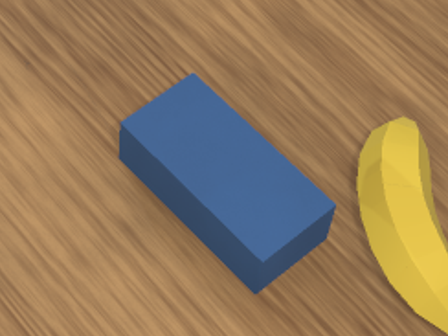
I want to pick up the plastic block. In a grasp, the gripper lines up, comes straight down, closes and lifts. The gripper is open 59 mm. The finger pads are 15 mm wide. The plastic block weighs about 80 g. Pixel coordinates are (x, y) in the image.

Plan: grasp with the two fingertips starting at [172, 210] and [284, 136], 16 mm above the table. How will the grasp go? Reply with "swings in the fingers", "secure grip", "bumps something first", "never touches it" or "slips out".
secure grip
